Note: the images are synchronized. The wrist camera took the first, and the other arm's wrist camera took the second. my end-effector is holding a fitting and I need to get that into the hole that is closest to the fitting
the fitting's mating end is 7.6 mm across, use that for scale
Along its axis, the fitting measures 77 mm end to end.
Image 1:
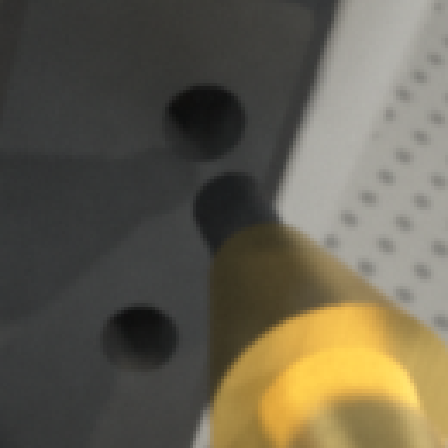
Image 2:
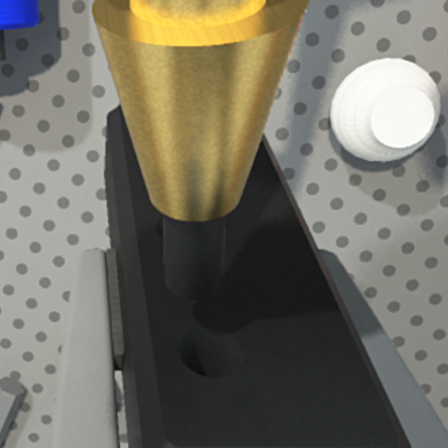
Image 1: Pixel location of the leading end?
(229, 204)
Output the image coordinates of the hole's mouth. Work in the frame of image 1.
(203, 123)
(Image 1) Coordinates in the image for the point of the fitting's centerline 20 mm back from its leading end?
(279, 304)
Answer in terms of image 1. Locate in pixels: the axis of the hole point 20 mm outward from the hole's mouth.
(225, 207)
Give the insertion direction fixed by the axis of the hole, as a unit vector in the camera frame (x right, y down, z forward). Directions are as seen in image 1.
[-0.02, -0.50, 0.86]
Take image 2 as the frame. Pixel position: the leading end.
(193, 279)
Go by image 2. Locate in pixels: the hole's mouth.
(210, 352)
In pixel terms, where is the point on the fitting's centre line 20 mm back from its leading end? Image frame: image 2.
(194, 154)
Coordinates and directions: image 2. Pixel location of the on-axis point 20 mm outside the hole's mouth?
(233, 240)
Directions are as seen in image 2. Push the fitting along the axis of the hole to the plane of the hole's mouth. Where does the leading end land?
(185, 329)
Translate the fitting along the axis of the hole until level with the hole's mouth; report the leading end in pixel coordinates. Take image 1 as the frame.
(219, 164)
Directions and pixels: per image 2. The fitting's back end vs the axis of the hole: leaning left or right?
Left
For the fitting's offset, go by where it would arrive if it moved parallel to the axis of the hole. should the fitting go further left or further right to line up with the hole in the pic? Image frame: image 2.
further right
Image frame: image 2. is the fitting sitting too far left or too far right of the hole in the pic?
too far left
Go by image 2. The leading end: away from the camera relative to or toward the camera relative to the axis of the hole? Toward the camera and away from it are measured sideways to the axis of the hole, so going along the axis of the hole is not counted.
Away
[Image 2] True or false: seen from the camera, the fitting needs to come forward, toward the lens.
True
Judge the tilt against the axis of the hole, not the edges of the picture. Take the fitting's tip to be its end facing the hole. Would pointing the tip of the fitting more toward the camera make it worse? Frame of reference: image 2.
No
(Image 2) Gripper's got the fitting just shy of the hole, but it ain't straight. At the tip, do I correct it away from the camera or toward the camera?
Toward
